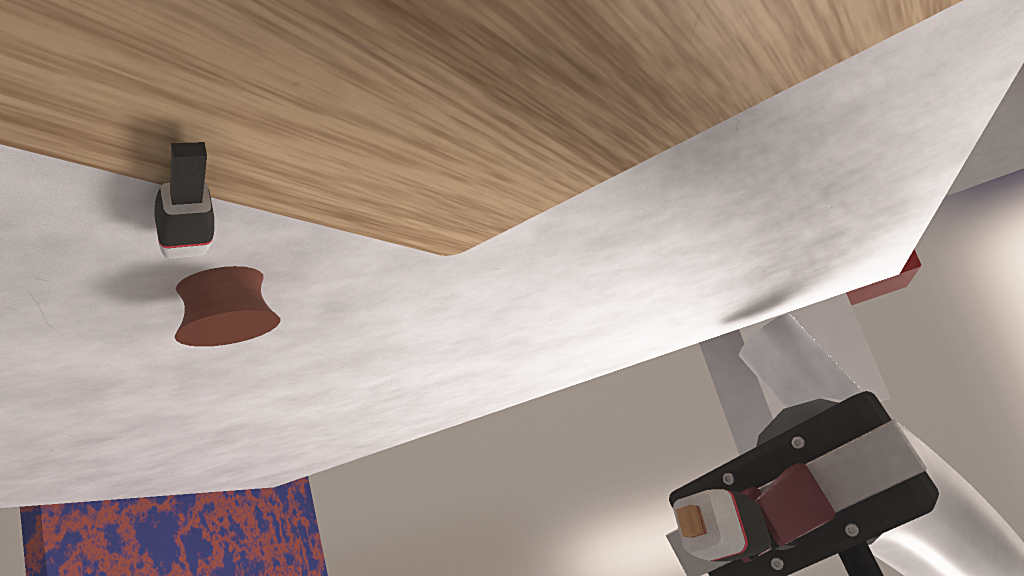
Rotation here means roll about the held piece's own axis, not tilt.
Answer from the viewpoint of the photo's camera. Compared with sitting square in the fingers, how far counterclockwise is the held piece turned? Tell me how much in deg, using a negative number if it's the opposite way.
-8
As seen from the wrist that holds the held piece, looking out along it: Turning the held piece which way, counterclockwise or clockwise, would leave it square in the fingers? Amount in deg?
Clockwise, 8°
